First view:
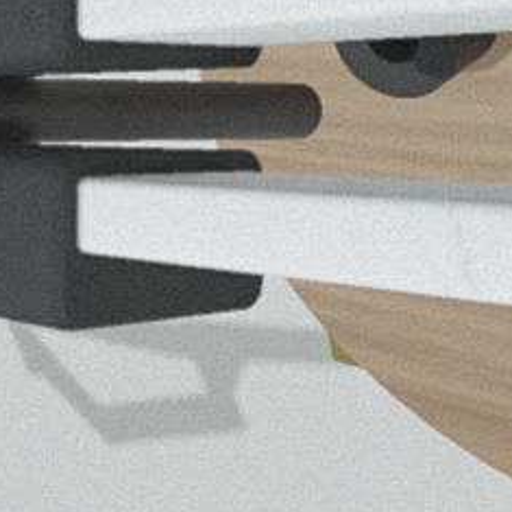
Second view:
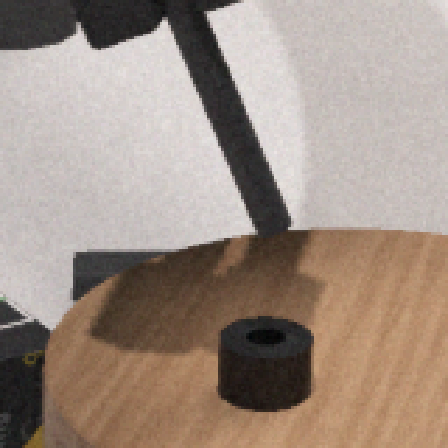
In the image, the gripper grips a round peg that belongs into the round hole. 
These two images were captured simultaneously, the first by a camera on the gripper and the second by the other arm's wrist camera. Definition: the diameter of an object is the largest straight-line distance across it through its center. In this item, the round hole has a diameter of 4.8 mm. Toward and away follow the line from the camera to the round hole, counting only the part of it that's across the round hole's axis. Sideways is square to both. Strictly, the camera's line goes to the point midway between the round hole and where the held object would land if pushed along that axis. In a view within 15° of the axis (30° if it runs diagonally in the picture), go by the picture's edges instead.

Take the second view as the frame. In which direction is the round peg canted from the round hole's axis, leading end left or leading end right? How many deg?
right, 24°

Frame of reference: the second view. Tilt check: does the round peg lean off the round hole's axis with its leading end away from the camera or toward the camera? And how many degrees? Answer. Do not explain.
toward, 4°
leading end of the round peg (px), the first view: (298, 111)
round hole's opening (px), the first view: (391, 38)
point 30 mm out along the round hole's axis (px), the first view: (175, 187)
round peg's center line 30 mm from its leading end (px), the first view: (22, 110)
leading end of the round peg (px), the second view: (275, 229)
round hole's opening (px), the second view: (266, 337)
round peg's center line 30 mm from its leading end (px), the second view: (181, 5)
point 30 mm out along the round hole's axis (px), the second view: (275, 107)
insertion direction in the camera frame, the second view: [-0.06, 0.96, 0.28]
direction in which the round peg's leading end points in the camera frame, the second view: [0.35, 0.91, 0.23]
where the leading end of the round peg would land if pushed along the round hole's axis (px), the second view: (271, 337)
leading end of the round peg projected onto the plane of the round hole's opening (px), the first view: (393, 44)

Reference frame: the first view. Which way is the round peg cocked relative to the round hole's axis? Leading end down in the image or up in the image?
down
